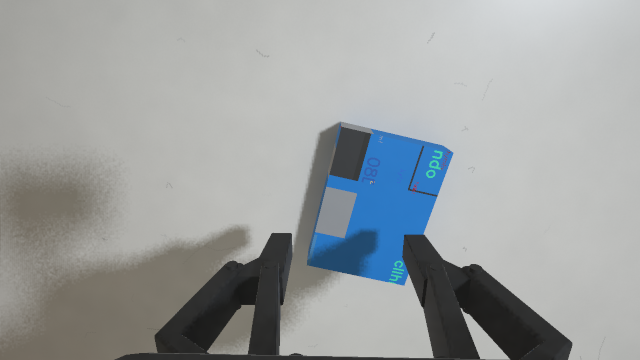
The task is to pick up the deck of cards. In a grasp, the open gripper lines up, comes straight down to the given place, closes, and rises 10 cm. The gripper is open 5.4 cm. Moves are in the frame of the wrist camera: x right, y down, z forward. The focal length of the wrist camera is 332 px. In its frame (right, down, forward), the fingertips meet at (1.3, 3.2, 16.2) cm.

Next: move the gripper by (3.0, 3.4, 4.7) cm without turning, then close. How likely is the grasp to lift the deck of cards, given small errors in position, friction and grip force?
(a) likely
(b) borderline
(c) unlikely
c

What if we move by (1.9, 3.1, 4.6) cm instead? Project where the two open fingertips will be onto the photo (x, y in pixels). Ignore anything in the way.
(328, 280) and (415, 281)

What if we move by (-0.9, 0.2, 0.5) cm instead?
(275, 246) and (382, 247)

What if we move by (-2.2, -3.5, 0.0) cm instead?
(247, 173) and (357, 174)

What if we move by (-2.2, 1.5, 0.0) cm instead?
(246, 275) and (357, 276)

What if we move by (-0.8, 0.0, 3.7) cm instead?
(284, 233) and (374, 234)

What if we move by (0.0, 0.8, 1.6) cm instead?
(294, 253) and (395, 254)
